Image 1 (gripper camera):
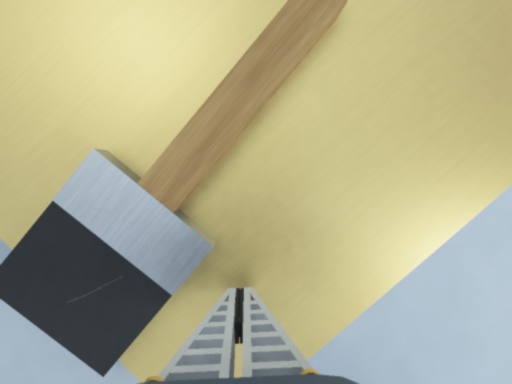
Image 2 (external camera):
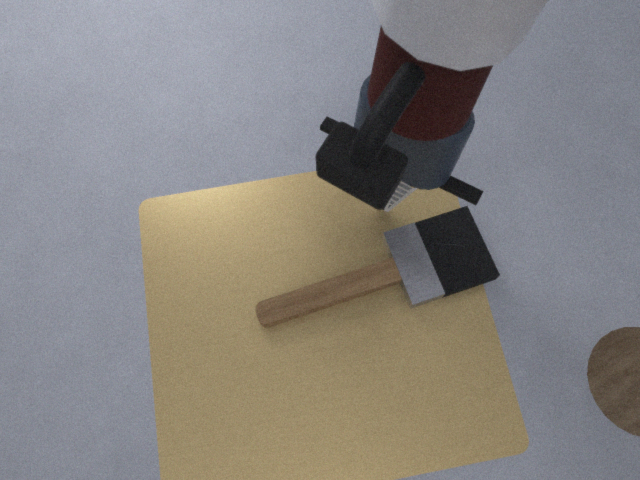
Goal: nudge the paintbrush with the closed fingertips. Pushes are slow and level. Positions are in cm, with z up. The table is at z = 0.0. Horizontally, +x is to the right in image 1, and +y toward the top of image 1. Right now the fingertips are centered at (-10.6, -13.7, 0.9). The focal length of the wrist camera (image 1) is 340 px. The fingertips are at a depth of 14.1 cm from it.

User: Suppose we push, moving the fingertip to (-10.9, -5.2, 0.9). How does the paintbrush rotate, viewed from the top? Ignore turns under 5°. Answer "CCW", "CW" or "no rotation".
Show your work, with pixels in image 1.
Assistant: The push goes from (240, 297) to (232, 87).
In image 1, it goes mostly up.
The center of mass is at (154, 202).
The push's line passes right of the center of mass.
Pushing up, right of the center of mass, turns it counterclockwise.
Answer: CCW
